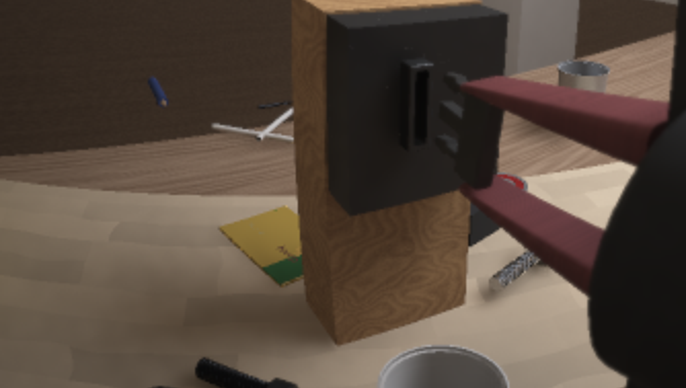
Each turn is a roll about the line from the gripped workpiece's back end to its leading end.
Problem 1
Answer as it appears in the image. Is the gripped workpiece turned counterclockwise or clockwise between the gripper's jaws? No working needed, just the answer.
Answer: Clockwise
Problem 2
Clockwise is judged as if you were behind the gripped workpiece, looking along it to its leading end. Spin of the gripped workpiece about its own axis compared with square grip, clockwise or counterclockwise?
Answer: Clockwise
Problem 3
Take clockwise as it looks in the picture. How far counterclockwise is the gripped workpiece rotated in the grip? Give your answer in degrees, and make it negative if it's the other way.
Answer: -6
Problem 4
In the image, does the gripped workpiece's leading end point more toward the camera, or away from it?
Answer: Away
